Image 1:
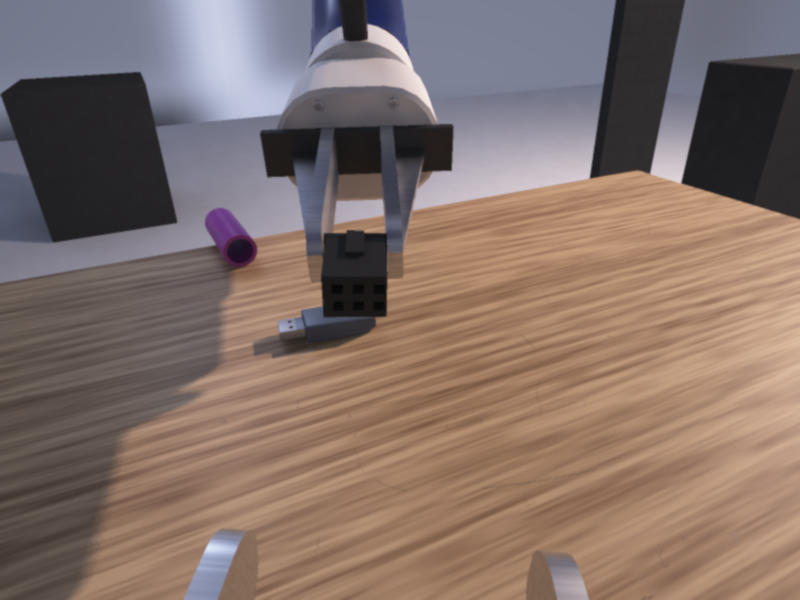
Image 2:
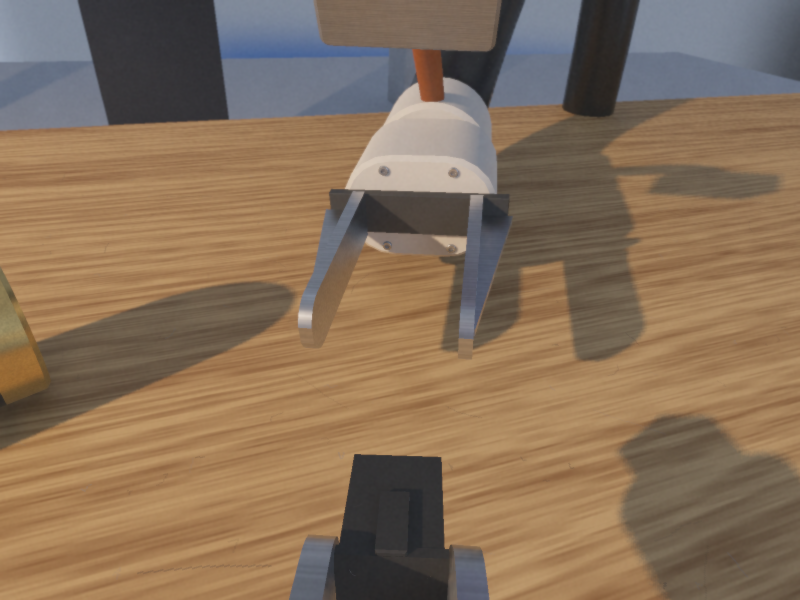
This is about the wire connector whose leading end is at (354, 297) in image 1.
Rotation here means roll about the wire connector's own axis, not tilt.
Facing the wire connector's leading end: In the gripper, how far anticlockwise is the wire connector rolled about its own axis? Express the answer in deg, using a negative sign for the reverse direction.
-3
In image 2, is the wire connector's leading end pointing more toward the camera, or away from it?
away
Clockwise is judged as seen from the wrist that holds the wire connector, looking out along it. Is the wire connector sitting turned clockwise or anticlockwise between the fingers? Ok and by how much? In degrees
3° anticlockwise
